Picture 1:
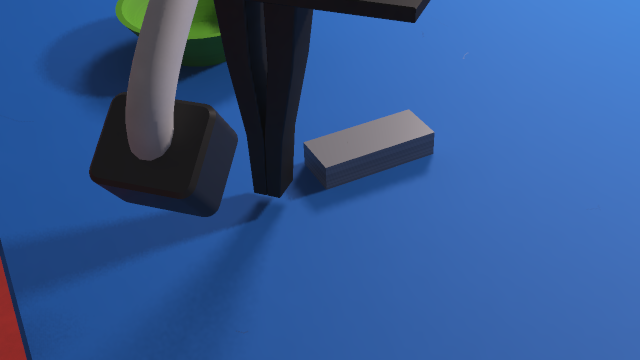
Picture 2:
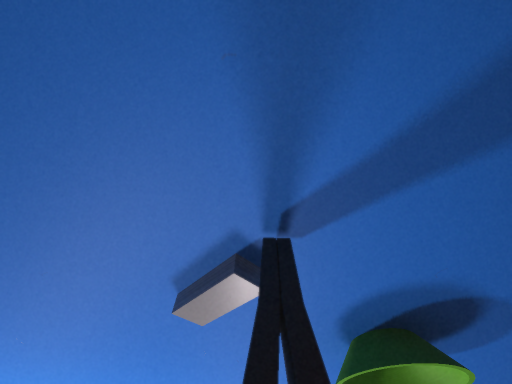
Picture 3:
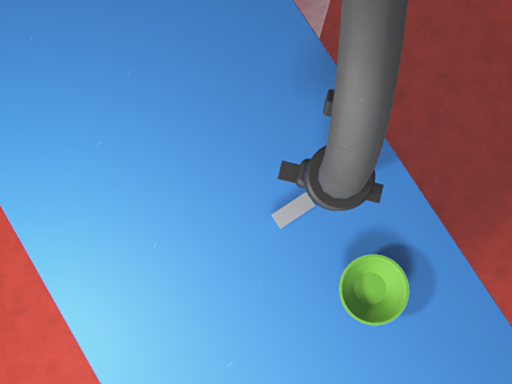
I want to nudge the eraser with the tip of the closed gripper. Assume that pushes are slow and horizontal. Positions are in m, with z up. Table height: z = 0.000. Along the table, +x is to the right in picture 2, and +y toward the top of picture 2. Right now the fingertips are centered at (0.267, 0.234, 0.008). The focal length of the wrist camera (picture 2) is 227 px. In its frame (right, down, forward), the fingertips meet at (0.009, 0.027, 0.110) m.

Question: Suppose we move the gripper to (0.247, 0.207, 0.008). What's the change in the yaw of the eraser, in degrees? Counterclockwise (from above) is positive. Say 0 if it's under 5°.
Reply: 0
